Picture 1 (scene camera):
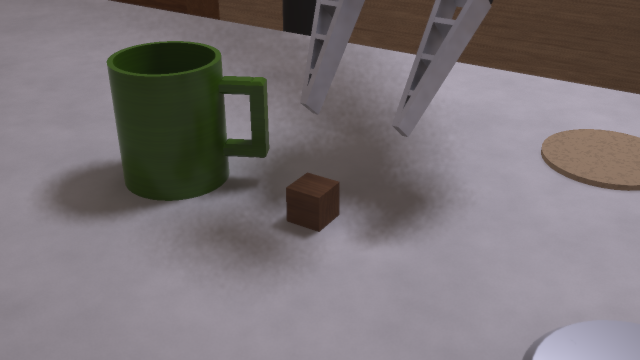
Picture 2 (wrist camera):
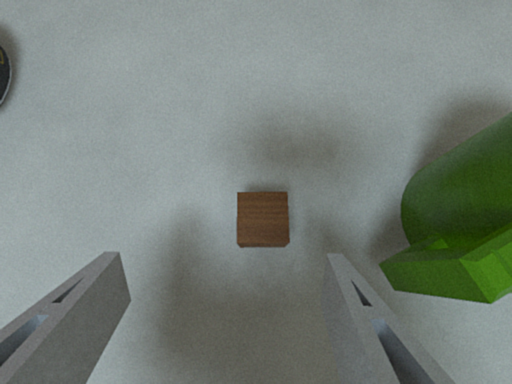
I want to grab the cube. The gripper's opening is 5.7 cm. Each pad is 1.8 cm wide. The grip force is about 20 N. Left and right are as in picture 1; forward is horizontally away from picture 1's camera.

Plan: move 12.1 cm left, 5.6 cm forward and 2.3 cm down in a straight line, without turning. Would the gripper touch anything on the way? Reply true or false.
true
